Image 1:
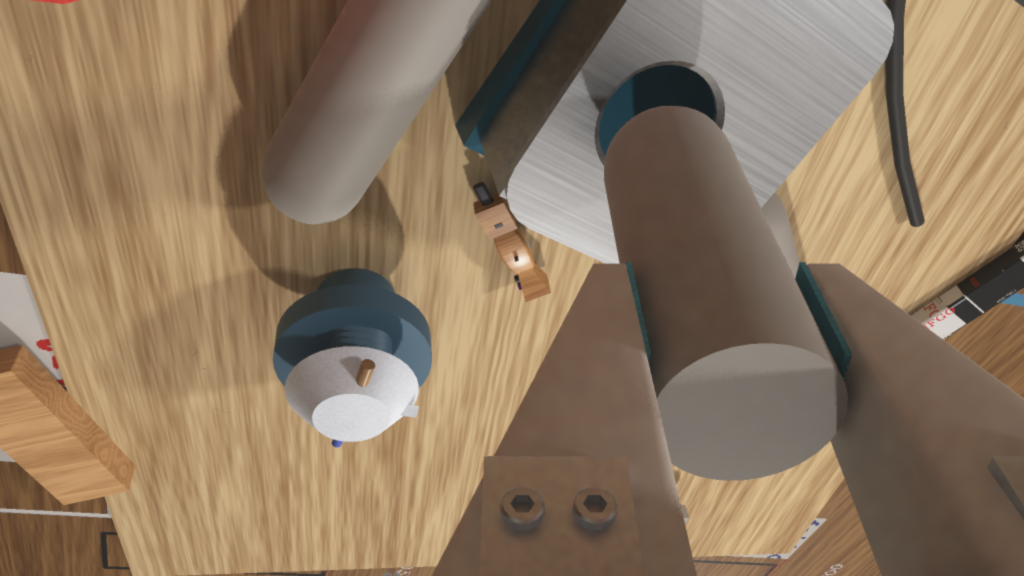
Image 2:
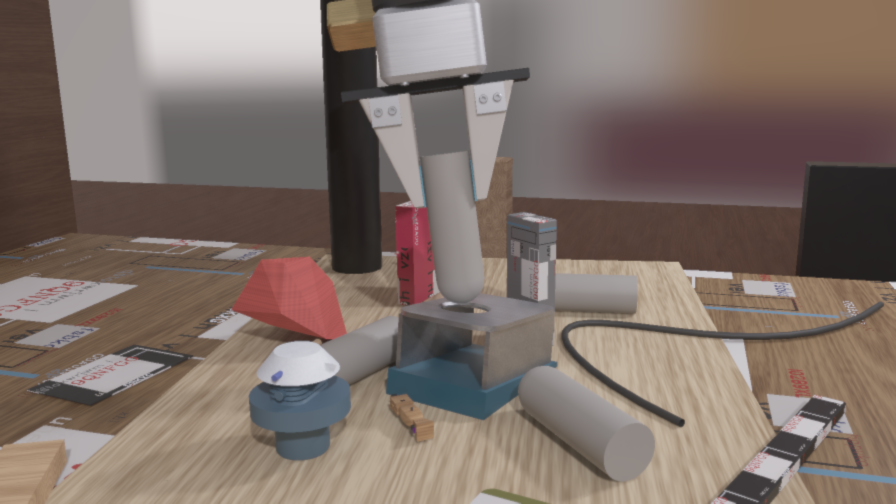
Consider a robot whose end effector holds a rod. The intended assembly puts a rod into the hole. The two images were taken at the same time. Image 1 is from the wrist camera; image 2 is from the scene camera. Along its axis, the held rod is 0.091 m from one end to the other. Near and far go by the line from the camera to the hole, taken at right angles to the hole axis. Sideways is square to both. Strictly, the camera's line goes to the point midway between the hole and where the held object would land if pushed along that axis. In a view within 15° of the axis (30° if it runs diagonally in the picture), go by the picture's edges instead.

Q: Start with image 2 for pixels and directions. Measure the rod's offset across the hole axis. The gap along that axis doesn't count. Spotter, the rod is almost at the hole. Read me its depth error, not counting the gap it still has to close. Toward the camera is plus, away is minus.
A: +2.5 mm

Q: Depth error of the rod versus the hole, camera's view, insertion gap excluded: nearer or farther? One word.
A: nearer

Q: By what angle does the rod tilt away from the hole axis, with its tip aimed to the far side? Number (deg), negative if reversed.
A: 1

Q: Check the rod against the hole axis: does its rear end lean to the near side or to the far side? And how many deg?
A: 1° to the near side

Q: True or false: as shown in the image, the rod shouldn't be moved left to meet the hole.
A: True
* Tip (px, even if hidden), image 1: (659, 142)
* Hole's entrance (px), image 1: (660, 126)
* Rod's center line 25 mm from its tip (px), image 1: (676, 195)
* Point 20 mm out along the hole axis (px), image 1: (690, 165)
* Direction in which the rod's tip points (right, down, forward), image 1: [0.00, -0.60, 0.80]
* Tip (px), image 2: (463, 302)
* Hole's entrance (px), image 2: (464, 307)
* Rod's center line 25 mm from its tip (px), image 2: (458, 262)
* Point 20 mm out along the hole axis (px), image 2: (466, 275)
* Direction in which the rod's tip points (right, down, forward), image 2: [0.13, 0.98, 0.13]
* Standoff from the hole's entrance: 3.3 mm
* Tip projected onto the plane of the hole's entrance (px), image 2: (462, 308)
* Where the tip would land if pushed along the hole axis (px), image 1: (654, 136)
